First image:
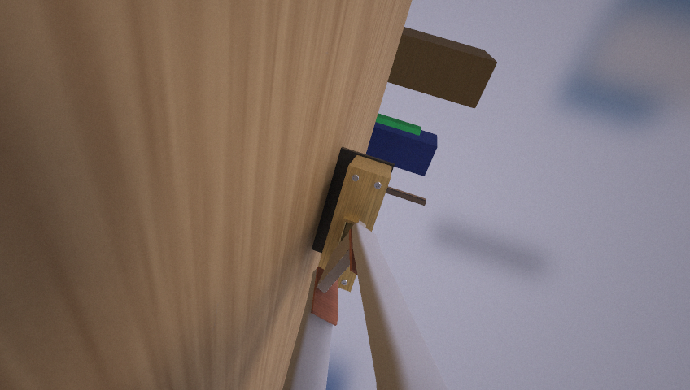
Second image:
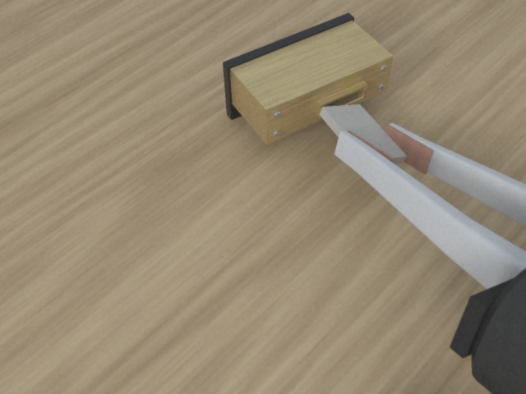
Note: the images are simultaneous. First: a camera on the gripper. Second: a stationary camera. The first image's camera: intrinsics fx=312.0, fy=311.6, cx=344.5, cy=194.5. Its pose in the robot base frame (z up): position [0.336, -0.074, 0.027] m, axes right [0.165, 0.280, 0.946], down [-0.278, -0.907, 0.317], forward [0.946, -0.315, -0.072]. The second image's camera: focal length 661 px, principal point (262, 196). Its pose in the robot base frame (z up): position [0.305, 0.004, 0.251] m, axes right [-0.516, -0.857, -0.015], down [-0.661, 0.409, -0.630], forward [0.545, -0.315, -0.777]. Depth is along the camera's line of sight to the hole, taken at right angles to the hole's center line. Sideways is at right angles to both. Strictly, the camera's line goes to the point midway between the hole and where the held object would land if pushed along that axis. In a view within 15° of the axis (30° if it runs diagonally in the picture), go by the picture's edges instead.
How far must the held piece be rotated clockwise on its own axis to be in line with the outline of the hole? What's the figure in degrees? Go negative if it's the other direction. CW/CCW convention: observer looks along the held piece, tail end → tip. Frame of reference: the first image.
-21
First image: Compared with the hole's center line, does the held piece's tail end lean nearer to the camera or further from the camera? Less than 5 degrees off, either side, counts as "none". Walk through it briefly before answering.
Tip at (349, 238)
30 mm back along its center line: (340, 261)
If it were straight, that would be at (339, 264)
The difference has a component of 3.3 px nearer to the camera
At about 1.92 px/mm, that's 3.3 / 1.92 = 1.7 mm
Its tail end leans asin(1.7 / 30) = 3° that way, so its tip points further from the camera
Answer: none
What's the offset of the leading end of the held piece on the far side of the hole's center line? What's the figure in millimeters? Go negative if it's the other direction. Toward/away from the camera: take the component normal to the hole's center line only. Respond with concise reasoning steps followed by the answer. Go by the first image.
The first image: tip at (349, 238), hole at (344, 243)
The second image: tip at (339, 109), hole at (344, 101)
Let g be the gap along the axis, d the offset away from the first image's camera, and s the offset to the right in the first image
s ≈ 1.7 mm
In the first image it looks -3.5 mm out along the axis: 0.45 g + 0.89 d - 0.01 s = -3.5
In the second image it looks 1.0 mm out along the axis: 0.82 g + 0.34 d - 0.45 s = 1.0
Solving: g = 4.8 mm, d = -6.3 mm
Answer: -6.3
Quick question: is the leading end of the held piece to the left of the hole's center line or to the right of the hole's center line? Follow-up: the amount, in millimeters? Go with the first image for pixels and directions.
Right, 1.7 mm
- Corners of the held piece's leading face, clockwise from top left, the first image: (359, 219), (366, 225), (339, 255), (333, 250)
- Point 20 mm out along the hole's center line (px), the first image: (337, 259)
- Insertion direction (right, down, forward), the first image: [0.17, -0.28, 0.95]
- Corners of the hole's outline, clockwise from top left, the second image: (324, 106), (364, 89), (363, 97), (323, 114)
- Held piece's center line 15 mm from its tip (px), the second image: (356, 128)
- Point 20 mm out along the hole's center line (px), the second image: (367, 125)
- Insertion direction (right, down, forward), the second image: [-0.52, -0.66, 0.55]
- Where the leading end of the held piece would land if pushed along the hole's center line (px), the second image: (334, 103)
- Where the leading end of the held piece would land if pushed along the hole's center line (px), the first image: (350, 234)
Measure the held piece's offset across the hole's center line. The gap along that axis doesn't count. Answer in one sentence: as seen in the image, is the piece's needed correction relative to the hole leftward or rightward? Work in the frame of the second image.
Its needed correction is rightward.
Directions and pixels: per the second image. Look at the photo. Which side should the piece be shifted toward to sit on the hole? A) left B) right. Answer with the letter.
B
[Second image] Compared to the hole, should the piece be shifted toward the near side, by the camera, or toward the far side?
Toward the far side, 5.1 mm.
